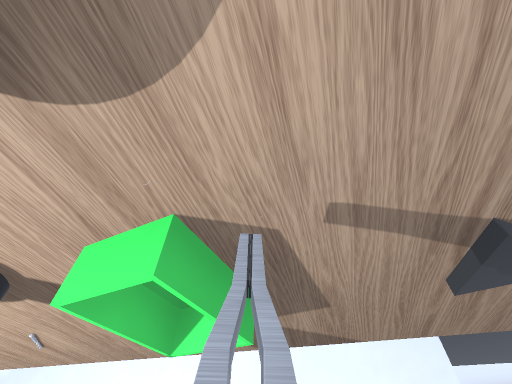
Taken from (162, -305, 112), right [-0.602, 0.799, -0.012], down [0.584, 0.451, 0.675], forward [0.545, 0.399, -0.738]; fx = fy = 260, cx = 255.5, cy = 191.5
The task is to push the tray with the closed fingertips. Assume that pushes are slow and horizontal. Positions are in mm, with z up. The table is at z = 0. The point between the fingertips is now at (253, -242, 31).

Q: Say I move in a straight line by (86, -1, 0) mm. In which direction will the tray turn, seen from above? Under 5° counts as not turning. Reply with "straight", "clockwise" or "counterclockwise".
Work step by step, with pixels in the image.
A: The push goes from (250, 244) to (176, 302).
In the image, it goes mostly left.
The center of mass is at (173, 290). Projected to the push's height, it's at (168, 310).
The push's line passes through the center of mass.
Pushing left, through the center of mass, slides it with almost no turn.
Answer: straight

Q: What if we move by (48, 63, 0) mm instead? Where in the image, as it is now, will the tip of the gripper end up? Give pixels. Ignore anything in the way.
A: (281, 308)

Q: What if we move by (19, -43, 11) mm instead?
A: (149, 248)

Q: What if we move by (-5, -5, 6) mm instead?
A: (248, 246)

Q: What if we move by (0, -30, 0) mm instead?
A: (199, 220)

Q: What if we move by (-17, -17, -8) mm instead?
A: (242, 200)

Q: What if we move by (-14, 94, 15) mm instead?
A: (393, 312)

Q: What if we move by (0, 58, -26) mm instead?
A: (320, 243)
